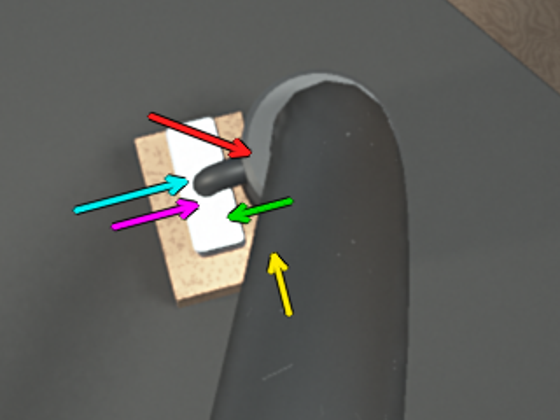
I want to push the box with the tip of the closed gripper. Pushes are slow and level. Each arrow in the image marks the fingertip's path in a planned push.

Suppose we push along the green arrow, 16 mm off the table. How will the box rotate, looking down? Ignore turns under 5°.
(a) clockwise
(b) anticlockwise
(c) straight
c
